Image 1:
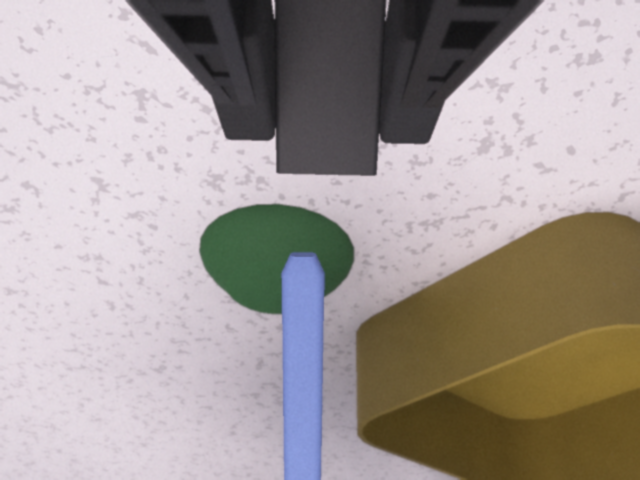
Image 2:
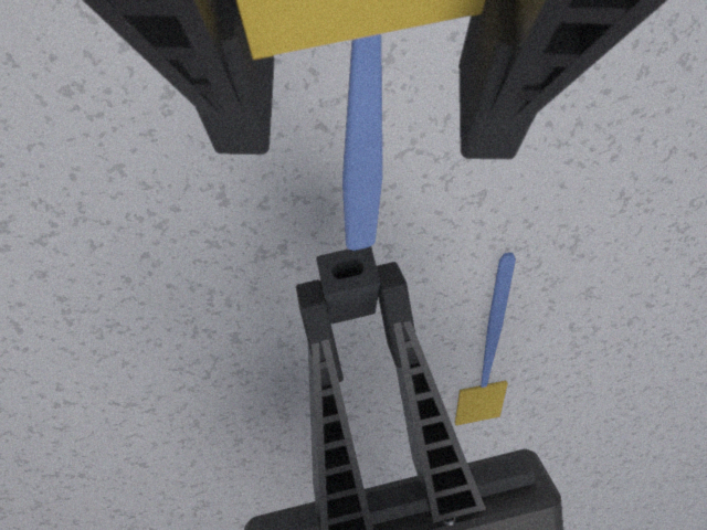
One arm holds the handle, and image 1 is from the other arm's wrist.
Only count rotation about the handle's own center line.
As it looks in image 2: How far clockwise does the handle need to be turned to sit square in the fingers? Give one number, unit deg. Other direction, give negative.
13.7

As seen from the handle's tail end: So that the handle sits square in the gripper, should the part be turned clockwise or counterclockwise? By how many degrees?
13.7 deg clockwise
